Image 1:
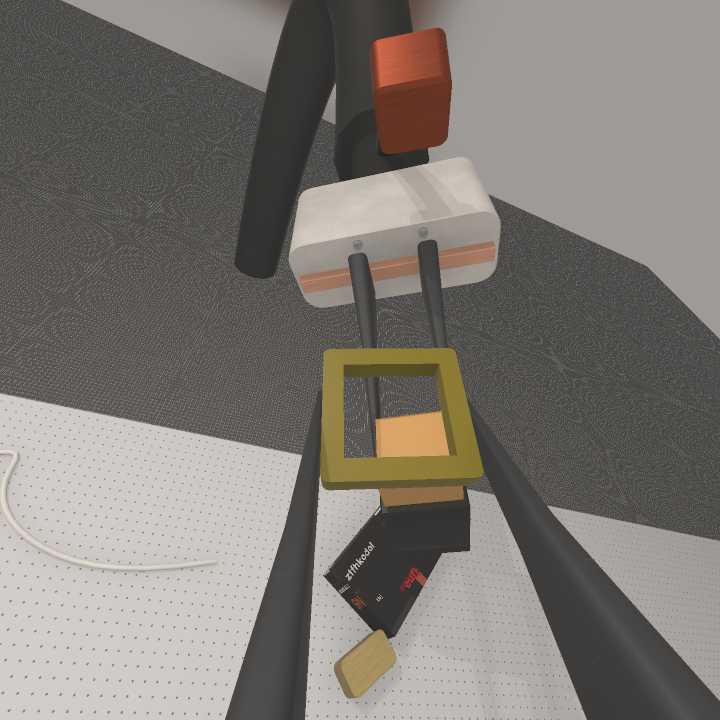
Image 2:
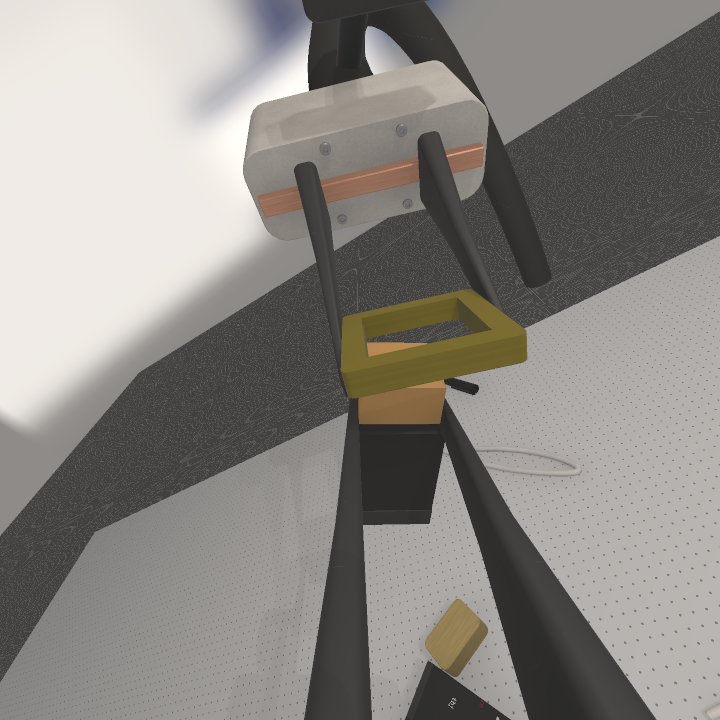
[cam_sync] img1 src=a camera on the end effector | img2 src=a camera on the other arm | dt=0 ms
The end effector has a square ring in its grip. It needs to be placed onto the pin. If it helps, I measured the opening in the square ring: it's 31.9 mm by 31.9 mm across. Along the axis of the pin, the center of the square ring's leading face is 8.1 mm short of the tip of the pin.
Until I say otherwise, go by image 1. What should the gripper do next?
Swing the square ring's back end 13° left and 9° away from the camera, pivoting on its leading end. Move the square ring 4.9 mm right and 6.2 mm toward the camera. Then slide it straight on.
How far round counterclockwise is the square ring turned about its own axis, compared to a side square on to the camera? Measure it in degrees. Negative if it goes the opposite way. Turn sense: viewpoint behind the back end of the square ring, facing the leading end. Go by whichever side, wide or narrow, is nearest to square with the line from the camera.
16
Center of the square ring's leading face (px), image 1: [393, 417]
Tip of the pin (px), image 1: [414, 444]
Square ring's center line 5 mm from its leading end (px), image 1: [395, 410]
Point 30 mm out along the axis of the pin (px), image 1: [403, 386]
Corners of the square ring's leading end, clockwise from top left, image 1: [324, 361], [449, 360], [477, 485], [321, 490]
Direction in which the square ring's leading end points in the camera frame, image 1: [-0.05, 0.58, 0.81]
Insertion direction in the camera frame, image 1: [0.19, 0.67, 0.72]
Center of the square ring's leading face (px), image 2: [421, 346]
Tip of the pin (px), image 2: [398, 359]
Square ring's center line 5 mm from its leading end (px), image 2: [418, 331]
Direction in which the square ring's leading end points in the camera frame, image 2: [0.21, 0.88, 0.42]
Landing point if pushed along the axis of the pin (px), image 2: [418, 369]
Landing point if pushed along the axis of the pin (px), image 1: [396, 431]
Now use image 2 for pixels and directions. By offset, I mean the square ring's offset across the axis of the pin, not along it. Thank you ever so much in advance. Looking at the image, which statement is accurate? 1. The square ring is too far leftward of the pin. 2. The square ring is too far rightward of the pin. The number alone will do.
2
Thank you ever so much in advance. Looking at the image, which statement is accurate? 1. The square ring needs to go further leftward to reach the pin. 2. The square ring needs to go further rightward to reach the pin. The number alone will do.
1
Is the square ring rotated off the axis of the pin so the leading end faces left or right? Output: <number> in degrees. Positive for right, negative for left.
15
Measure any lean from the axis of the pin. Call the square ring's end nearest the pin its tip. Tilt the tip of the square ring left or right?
Left
